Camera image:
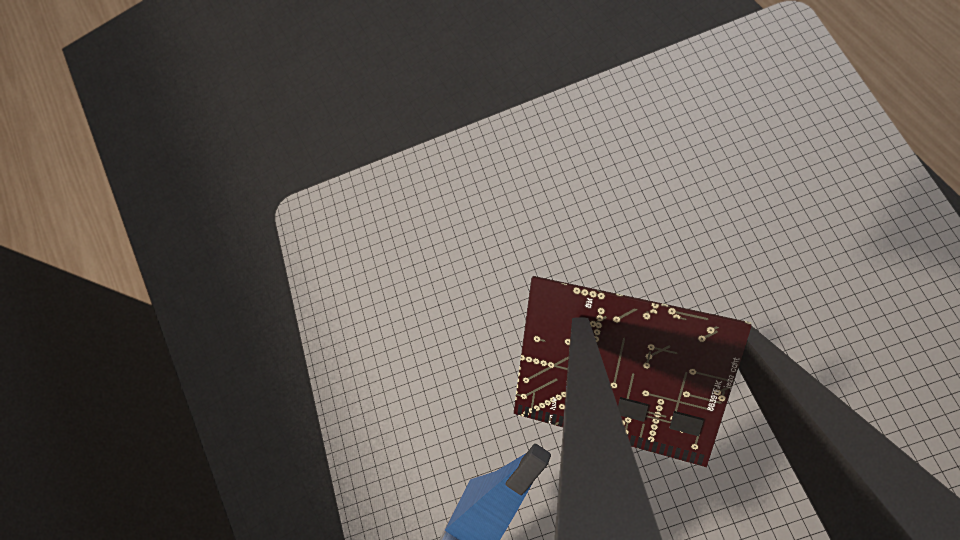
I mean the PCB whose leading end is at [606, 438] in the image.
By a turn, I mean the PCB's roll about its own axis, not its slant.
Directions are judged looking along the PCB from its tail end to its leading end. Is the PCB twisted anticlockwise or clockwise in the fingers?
clockwise

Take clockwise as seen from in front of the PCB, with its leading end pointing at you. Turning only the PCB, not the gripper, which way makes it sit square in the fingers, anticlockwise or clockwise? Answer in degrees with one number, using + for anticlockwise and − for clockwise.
-17

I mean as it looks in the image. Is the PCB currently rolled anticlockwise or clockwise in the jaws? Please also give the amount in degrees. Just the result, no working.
clockwise, 17°
